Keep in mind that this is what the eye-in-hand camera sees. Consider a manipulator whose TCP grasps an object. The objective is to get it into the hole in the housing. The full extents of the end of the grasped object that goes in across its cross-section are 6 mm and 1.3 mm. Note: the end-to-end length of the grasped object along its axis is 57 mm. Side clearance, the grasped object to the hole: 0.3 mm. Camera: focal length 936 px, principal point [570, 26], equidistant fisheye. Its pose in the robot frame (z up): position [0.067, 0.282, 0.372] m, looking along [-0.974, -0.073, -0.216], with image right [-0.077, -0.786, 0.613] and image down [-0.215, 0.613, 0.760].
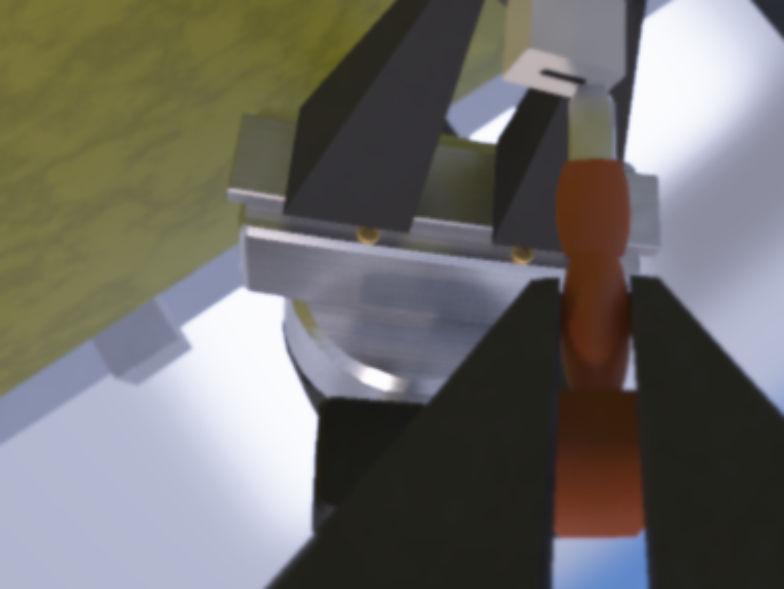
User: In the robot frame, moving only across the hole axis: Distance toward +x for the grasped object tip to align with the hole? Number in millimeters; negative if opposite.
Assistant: 2
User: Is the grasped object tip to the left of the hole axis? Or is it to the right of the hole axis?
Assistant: right
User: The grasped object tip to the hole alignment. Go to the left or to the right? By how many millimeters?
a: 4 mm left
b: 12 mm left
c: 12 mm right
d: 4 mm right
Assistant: a
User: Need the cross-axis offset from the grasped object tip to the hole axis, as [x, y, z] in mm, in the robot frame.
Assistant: [1.8, 2.3, -2.6]
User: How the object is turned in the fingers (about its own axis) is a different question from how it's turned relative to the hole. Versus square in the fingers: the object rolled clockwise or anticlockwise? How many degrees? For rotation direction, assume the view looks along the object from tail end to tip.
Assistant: 0°
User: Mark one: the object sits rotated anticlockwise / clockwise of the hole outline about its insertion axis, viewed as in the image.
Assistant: anticlockwise
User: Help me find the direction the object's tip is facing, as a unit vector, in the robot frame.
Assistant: [-0.35, -0.55, -0.76]
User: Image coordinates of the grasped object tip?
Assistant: [590, 85]
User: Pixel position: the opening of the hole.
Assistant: [563, 76]
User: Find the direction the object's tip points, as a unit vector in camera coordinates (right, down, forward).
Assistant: [-0.01, -0.84, 0.54]
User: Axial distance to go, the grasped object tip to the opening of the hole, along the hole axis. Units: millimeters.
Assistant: 0 mm
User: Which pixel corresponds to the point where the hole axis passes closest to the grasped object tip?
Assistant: [563, 78]
